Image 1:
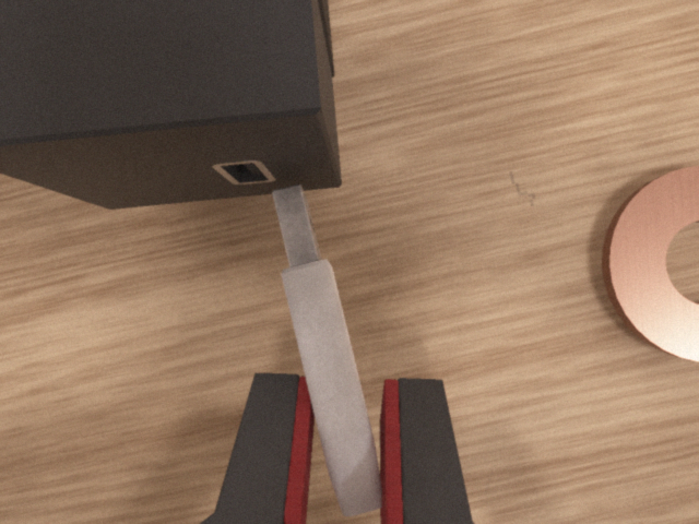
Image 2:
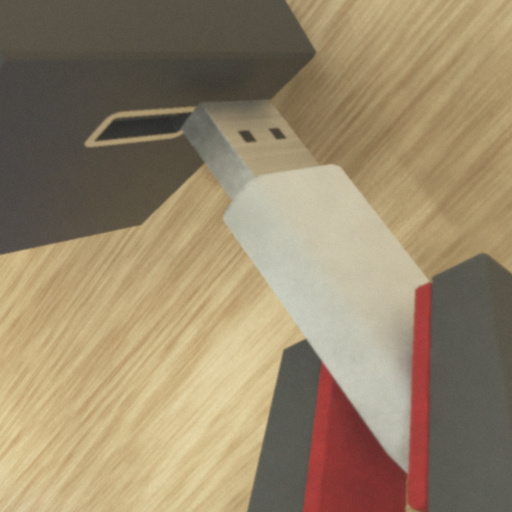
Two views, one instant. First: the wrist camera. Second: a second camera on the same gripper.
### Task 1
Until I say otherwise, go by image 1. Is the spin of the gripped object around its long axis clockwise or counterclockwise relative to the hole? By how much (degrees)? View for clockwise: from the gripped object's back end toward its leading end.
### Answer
clockwise, 2°

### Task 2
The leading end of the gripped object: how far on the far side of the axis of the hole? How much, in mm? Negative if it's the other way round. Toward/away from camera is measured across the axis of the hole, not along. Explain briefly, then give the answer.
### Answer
Image 1: leading end at (290, 194), hole at (246, 173)
Image 2: leading end at (226, 112), hole at (148, 125)
Let g be the gap along the axis, d the offset away from image 1's camera, and s the offset to the right in image 1
s ≈ 6.4 mm
In image 1 it looks 3.6 mm out along the axis: 0.97 g + 0.23 d - 0.01 s = 3.6
In image 2 it looks 8.6 mm across the axis (right is positive): 0.59 d + 0.81 s = 8.6
Solving: g = 2.4 mm, d = 5.8 mm
=> 5.8

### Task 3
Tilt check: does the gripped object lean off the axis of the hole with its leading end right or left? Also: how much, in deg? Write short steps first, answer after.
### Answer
Leading end at (290, 194)
30 mm back along its center line: (334, 379)
If it were straight, that would be at (306, 383)
The difference has a component of 28.5 px right
At about 6.43 px/mm, that's 28.5 / 6.43 = 4.4 mm
Its back end leans asin(4.4 / 30) = 8° that way, so its leading end points left
=> left, 8°

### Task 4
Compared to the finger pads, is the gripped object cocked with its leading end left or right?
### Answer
left
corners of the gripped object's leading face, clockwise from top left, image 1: (271, 190), (300, 183), (306, 197), (280, 203)
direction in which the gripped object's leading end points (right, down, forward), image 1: [-0.24, -0.97, 0.07]
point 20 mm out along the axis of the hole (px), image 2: (226, 275)
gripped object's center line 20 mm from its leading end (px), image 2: (322, 242)
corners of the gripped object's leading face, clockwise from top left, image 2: (198, 100), (269, 98), (250, 123), (178, 128)
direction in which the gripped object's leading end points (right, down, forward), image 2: [-0.61, -0.73, 0.31]
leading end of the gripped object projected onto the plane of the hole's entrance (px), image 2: (216, 96)
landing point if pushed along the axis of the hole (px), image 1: (288, 179)
